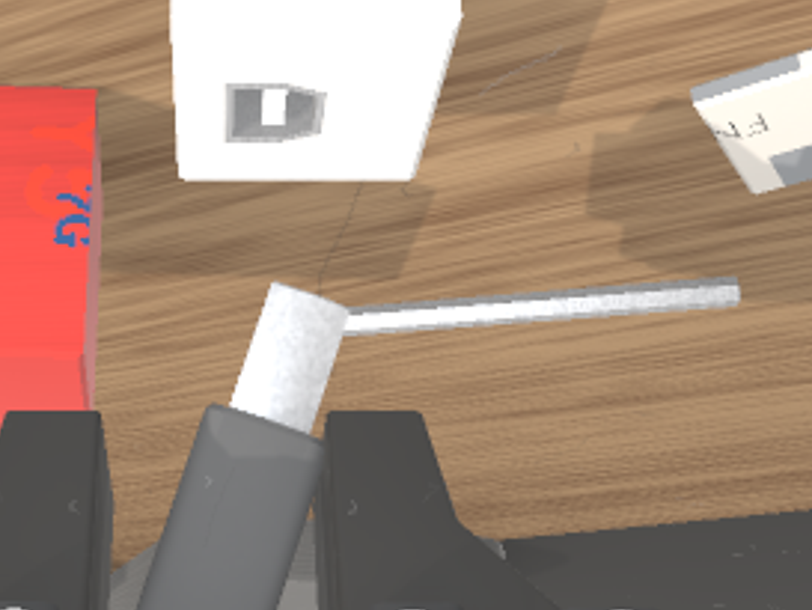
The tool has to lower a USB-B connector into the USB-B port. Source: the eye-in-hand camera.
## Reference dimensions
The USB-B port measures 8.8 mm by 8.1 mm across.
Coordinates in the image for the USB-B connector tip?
[310, 301]
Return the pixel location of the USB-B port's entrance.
[274, 113]
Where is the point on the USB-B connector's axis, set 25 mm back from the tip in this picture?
[221, 566]
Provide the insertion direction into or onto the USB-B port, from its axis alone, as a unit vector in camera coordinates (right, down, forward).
[0.00, -0.91, 0.41]
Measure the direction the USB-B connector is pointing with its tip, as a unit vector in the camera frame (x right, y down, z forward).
[0.33, -0.93, 0.17]
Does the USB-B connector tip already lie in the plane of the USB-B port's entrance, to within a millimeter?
no
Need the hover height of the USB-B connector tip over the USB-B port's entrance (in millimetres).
20.6 mm
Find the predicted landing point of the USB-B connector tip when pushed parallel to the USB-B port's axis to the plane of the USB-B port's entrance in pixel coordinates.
[304, 109]
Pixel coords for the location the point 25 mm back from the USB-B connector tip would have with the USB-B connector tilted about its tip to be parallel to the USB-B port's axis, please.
[319, 577]
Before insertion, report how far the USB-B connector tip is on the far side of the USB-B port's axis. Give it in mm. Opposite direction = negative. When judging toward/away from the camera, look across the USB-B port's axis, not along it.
-0.6
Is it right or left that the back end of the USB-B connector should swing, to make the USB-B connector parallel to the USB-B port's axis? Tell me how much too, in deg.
right, 20°
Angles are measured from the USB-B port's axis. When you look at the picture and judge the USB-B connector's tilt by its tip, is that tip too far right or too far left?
The tip is too far right.
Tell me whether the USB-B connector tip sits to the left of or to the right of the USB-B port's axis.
right
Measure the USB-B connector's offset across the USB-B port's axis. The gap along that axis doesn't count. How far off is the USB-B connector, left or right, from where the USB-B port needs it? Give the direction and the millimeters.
3.0 mm right
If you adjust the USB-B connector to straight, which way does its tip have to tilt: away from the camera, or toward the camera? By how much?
Away from the camera, 13 degrees
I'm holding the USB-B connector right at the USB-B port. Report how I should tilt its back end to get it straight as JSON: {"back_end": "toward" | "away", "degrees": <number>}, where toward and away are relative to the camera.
{"back_end": "toward", "degrees": 13}
